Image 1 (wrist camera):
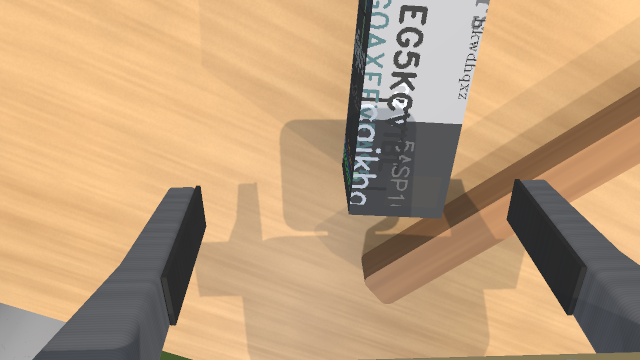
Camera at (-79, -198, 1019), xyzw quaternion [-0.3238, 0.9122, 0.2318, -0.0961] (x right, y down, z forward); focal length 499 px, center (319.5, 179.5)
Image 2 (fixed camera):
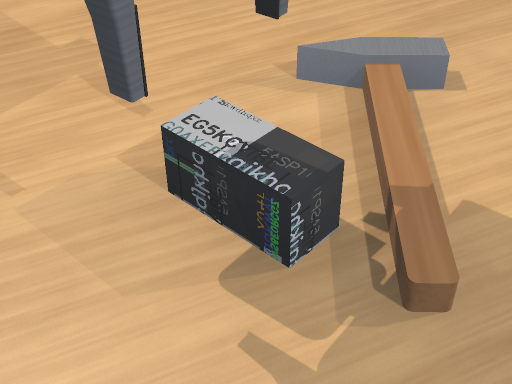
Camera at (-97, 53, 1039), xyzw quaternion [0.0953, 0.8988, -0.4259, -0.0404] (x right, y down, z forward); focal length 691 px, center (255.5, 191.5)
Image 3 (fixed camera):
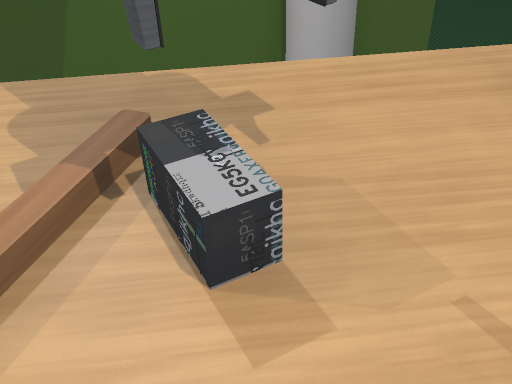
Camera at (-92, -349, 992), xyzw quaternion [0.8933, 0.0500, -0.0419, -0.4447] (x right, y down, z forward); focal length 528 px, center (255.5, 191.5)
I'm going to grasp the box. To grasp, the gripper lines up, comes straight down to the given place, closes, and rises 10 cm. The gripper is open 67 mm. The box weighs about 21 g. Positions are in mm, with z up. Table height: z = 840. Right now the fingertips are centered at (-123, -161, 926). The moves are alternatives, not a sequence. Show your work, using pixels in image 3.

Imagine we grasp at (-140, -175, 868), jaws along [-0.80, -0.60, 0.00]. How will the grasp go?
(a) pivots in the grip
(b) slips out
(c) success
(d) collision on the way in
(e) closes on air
Open fingertips: (126, 199) and (273, 149)
Their height above the table: 28 mm
Way in: clear.
The fingers overlap it by 8 mm from their tips.
Width at the pads: 31 mm
Once gripped, the pads press on it head-on.
Weight: about 21 g
Center of mass: (206, 191), 1 mm horizontally from the middle of where it's gripped
The pads can hold that.
Answer: c

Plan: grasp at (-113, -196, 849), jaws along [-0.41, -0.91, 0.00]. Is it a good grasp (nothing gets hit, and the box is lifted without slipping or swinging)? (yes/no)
Open fingertips: (214, 301) and (302, 199)
Their height above the table: 9 mm
Way in: clear.
The fingers overlap it by 27 mm from their tips.
They meet a corner or a slope.
That's too steep for friction to hold.
Answer: no

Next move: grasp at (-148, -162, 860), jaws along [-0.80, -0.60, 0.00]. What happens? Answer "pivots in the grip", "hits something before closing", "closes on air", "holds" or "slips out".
Open fingertips: (119, 195) and (258, 149)
Their height above the table: 20 mm
Way in: clear.
The fingers overlap it by 16 mm from their tips.
Width at the pads: 31 mm
Once gripped, the pads press on it head-on.
Weight: about 21 g
Center of mass: (206, 191), 14 mm horizontally from the middle of where it's gripped
The pads can hold that.
Answer: holds

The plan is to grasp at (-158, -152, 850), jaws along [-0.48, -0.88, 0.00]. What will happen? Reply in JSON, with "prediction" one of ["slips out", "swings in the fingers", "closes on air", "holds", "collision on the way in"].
Open fingertips: (126, 212) and (223, 142)
Their height above the table: 10 mm
Way in: clear.
The fingers overlap it by 26 mm from their tips.
Width at the pads: 37 mm
Once gripped, the pads press on it about 10° from head-on.
Weight: about 21 g
Center of mass: (206, 191), 30 mm horizontally from the middle of where it's gripped
The pads can hold that.
Answer: {"prediction": "holds"}

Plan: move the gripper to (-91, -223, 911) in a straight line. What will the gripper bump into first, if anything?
Path of the gripper's tip: (242, 21) to (325, 153)
Height above the table: 86 mm to 71 mm
Nothing is in the way.
Answer: Nothing

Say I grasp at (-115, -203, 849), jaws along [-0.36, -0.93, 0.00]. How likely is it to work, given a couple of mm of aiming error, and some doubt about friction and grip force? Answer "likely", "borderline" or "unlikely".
Open fingertips: (209, 320) and (292, 209)
Their height above the table: 9 mm
Way in: clear.
The fingers overlap it by 27 mm from their tips.
They meet a corner or a slope.
That's too steep for friction to hold.
Answer: unlikely

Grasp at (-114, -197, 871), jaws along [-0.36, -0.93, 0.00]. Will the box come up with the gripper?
Open fingertips: (211, 260) and (296, 157)
Their height above the table: 31 mm
Way in: clear.
The fingers overlap it by 5 mm from their tips.
They meet a corner or a slope.
That's too steep for friction to hold.
Answer: No

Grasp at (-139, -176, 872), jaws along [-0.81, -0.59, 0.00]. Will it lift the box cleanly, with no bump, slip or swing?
Open fingertips: (126, 191) and (277, 142)
Their height above the table: 32 mm
Way in: clear.
The fingers overlap it by 4 mm from their tips.
Width at the pads: 31 mm
Once gripped, the pads press on it head-on.
Weight: about 21 g
Center of mass: (206, 191), 2 mm horizontally from the middle of where it's gripped
The pads can hold that.
Answer: Yes
